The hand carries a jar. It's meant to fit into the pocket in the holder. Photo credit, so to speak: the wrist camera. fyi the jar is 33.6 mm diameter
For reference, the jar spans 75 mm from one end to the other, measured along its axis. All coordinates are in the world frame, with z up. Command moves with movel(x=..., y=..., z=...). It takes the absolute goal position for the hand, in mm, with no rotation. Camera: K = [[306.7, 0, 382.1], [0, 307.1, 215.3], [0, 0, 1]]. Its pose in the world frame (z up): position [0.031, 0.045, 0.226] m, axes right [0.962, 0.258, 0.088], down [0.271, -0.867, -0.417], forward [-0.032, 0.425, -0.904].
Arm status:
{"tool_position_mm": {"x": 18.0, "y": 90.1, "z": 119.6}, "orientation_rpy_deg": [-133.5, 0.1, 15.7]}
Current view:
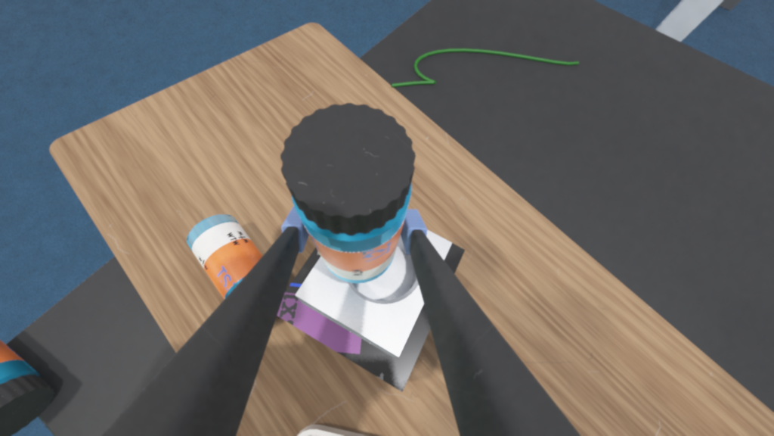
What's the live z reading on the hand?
119.6
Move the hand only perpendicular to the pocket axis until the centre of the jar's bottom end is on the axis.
movel(x=31.0, y=91.7, z=119.6)
